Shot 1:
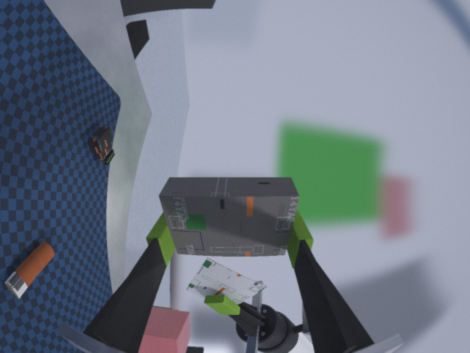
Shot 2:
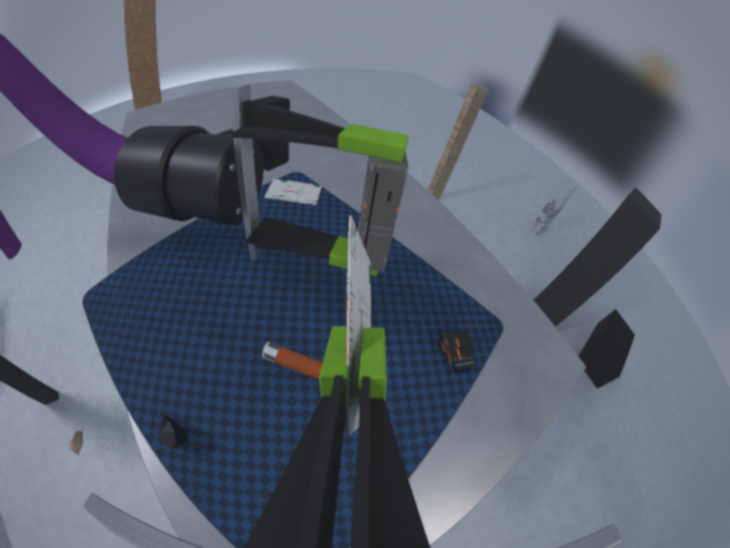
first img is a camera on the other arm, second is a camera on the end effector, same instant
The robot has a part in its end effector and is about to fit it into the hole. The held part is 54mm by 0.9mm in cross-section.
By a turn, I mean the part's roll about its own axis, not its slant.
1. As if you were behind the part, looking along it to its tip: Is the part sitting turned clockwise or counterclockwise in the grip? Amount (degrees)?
8° counterclockwise
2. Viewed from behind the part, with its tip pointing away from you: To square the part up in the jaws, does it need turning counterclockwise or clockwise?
clockwise
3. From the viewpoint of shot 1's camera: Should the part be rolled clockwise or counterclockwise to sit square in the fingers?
counterclockwise
